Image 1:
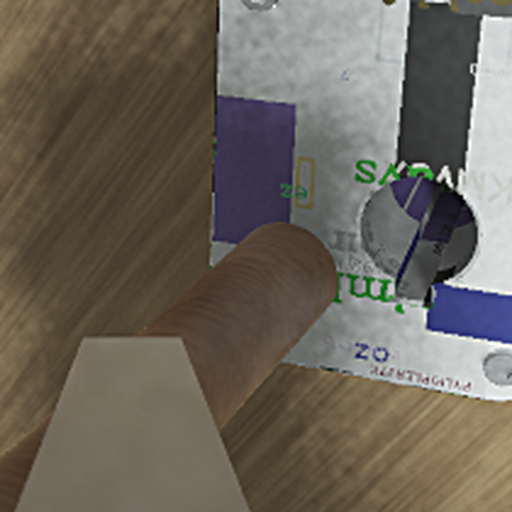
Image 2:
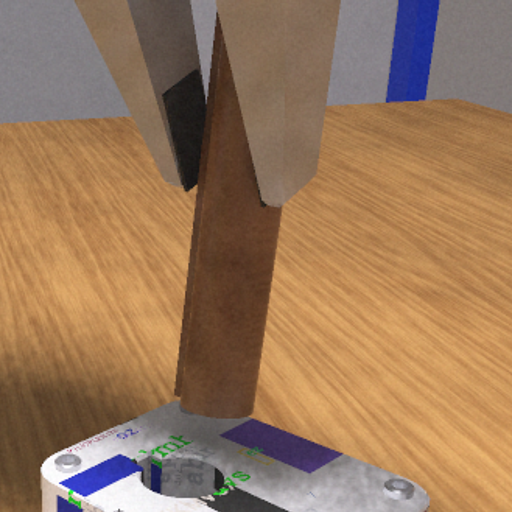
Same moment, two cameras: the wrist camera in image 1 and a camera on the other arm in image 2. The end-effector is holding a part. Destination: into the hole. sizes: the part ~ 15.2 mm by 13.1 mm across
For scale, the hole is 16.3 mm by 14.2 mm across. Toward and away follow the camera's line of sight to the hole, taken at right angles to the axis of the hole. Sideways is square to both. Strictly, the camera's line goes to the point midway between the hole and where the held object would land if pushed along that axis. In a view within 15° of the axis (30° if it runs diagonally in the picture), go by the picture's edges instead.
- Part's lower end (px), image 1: (287, 271)
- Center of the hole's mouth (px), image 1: (417, 233)
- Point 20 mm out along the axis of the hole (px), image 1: (386, 302)
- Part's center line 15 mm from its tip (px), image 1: (235, 324)
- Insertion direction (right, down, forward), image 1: [0.36, -0.36, 0.86]
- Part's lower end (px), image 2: (216, 406)
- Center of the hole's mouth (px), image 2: (182, 475)
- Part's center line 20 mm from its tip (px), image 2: (230, 297)
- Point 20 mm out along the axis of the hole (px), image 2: (187, 367)
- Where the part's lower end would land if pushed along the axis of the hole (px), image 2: (214, 439)
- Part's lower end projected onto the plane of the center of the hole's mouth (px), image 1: (301, 251)
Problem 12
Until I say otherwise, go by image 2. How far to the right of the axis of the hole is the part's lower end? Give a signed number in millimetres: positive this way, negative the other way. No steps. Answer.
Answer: 5.3
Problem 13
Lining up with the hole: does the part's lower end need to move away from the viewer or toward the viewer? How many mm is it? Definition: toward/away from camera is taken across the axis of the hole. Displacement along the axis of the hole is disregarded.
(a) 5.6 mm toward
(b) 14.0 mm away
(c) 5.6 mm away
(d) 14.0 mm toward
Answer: d
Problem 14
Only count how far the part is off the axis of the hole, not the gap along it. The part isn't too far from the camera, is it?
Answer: Yes, it is.
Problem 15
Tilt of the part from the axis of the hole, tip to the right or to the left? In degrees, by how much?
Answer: 4 degrees left
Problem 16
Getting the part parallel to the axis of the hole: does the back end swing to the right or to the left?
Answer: Left
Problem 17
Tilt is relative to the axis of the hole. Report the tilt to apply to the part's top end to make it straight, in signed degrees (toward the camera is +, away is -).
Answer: +8°
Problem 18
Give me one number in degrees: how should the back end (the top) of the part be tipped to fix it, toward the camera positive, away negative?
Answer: +8°
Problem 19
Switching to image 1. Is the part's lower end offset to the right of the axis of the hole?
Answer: No
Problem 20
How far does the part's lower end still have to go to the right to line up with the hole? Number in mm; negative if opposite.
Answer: 11.4
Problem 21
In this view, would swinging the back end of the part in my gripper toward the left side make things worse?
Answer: Yes
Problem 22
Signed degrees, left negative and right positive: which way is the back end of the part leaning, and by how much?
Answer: -7°
